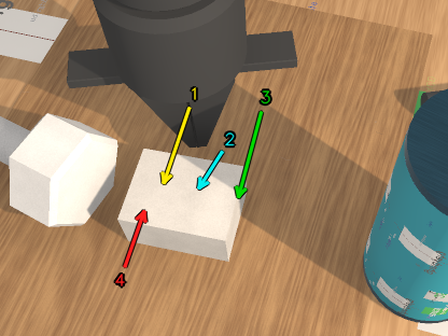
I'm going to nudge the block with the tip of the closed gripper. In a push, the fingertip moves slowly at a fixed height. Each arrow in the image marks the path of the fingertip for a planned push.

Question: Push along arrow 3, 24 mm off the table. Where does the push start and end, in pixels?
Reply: From [261, 112] to [238, 196]

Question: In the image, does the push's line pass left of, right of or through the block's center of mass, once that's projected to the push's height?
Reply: Right of it

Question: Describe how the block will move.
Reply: It slides, and turns clockwise by about 25° (seen from above).
